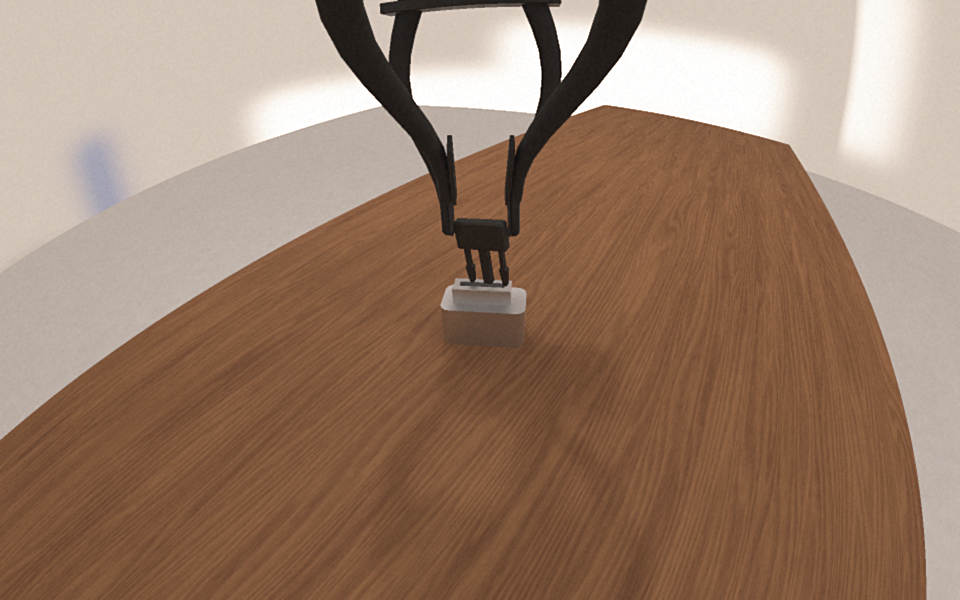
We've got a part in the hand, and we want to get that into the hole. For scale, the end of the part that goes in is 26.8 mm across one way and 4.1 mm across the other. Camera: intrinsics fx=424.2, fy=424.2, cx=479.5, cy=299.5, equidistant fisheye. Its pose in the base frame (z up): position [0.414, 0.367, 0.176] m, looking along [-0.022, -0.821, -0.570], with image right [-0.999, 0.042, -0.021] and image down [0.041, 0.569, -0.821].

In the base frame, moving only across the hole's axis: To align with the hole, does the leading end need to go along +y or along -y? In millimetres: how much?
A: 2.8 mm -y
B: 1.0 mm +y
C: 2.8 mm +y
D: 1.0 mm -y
A
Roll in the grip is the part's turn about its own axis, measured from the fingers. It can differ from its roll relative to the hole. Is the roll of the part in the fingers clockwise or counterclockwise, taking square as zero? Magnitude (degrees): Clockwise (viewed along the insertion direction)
16 degrees clockwise
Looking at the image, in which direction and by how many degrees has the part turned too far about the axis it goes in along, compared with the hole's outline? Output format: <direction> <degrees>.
clockwise 17
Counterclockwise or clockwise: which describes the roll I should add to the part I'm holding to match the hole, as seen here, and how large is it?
Counterclockwise, 17°.
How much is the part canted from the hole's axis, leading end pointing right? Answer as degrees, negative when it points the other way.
7
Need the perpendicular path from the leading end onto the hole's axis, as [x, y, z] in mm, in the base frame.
[4.1, -2.8, 0.0]
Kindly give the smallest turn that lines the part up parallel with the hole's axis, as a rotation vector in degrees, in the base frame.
[0, -7, 0]
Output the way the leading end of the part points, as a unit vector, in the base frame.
[-0.13, 0.00, -0.99]
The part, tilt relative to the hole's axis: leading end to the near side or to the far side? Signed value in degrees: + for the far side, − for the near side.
0
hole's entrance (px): (482, 284)
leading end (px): (489, 282)
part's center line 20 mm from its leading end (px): (484, 253)
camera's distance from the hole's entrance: 25.8 cm
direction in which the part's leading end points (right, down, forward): [0.15, 0.81, 0.57]
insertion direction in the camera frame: [0.02, 0.82, 0.57]
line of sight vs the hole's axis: 57 degrees
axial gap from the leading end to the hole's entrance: 3.1 mm
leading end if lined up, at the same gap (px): (482, 280)
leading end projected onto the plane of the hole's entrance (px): (489, 286)
